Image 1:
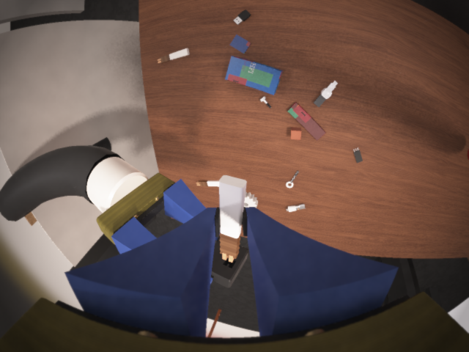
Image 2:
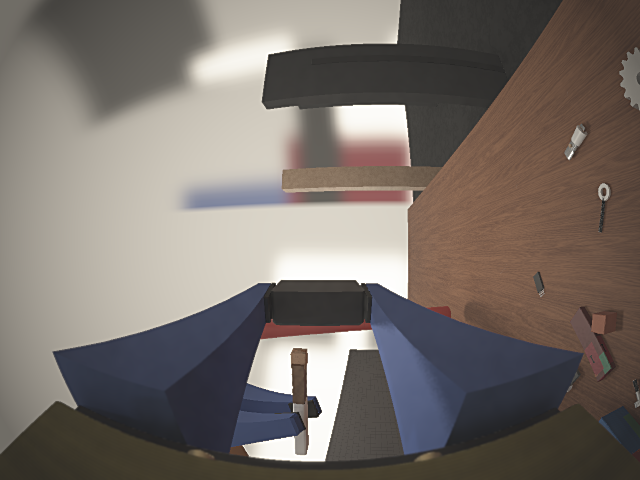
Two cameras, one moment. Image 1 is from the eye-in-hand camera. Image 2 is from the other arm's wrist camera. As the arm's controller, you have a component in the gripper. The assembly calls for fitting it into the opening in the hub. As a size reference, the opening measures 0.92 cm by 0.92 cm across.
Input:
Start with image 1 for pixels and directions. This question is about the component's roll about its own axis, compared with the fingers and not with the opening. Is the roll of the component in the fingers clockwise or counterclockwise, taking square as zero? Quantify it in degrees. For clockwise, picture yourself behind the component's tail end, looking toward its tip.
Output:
Clockwise, 22°

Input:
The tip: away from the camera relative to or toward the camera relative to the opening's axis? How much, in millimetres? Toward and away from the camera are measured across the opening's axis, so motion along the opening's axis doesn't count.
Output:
Toward, 7.9 mm

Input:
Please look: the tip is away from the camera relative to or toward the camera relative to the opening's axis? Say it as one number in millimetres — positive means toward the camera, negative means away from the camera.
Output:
+7.9

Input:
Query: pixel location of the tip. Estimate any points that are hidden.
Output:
(229, 256)

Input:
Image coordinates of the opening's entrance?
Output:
(229, 262)

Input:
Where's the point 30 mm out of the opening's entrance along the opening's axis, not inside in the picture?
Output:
(231, 244)

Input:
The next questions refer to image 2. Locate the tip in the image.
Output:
(299, 350)

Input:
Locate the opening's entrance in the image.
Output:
(312, 312)

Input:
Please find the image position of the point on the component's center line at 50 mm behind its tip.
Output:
(301, 421)

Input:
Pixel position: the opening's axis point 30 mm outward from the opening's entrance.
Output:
(312, 363)

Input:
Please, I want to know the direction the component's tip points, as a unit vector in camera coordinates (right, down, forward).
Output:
[0.00, -1.00, 0.02]

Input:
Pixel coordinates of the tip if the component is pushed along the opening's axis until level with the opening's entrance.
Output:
(298, 311)

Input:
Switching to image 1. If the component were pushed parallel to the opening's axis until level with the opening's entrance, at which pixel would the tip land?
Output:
(227, 269)
